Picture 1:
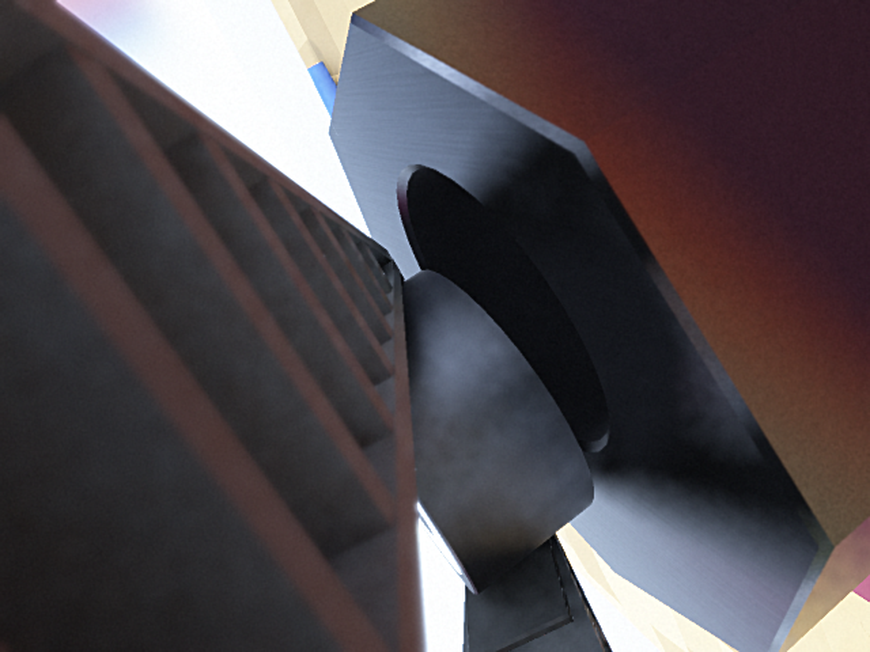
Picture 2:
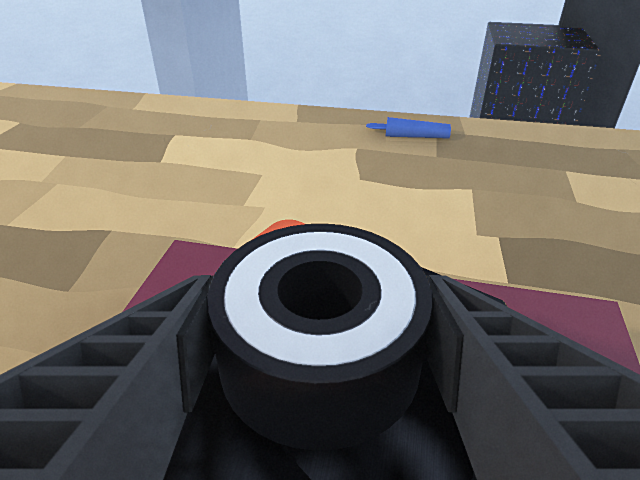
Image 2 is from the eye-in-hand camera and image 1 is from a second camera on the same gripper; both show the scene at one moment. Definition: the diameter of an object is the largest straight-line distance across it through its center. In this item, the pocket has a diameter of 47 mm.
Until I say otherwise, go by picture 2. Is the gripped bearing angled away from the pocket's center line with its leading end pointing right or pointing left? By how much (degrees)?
0°
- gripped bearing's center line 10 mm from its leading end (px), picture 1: [448, 424]
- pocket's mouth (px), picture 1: [492, 314]
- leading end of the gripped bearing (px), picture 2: [319, 356]
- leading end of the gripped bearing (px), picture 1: [497, 389]
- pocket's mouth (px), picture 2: [383, 399]
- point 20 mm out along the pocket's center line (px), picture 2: [391, 339]
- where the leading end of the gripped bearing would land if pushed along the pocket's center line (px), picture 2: [319, 364]
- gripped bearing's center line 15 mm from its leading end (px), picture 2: [319, 312]
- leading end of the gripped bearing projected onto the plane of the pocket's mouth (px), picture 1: [509, 380]
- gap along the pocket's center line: 2.7 mm

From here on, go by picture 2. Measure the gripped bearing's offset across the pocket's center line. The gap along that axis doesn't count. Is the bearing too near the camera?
No
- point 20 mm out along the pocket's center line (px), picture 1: [380, 391]
